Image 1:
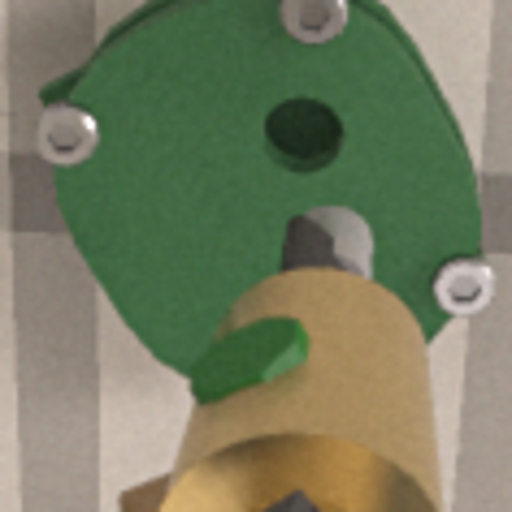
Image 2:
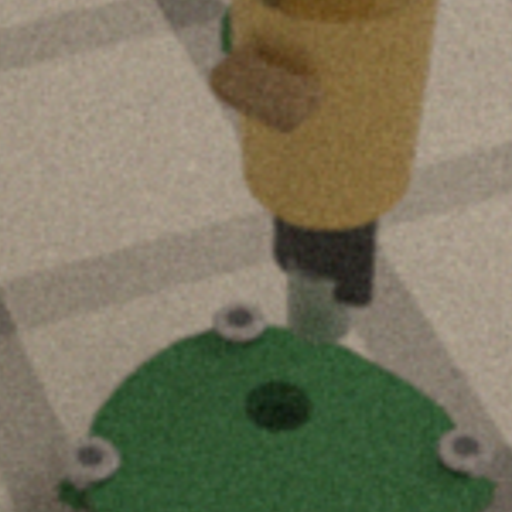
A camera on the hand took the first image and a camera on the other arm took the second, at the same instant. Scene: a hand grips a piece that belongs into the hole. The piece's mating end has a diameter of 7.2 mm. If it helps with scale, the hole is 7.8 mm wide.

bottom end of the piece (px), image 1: [331, 241]
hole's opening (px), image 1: [302, 135]
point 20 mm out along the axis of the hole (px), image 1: [294, 223]
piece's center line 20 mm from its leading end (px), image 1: [320, 352]
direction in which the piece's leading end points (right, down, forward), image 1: [0.09, -0.37, 0.93]
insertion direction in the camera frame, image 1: [0.07, -0.35, 0.93]
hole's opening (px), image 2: [277, 406]
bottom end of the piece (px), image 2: [320, 320]
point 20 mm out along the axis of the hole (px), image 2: [281, 279]
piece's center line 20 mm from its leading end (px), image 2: [326, 182]
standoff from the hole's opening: 16 mm
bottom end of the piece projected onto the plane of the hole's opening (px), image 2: [314, 419]
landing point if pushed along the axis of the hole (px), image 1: [334, 170]
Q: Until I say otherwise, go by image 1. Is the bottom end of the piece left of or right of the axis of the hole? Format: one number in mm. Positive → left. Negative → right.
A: -3
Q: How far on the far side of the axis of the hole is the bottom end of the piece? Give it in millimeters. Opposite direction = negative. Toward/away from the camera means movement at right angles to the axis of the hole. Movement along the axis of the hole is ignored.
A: +3
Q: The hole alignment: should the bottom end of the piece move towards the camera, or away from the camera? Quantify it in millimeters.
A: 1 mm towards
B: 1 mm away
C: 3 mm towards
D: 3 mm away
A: C
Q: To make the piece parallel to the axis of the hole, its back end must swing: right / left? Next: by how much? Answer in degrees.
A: 1° right
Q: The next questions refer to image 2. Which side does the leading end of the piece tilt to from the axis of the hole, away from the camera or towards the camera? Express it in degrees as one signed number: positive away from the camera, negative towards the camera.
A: +1
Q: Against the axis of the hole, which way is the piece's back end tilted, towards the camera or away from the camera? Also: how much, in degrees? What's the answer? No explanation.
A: 1° towards
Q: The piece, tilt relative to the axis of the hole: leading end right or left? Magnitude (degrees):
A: 1° right
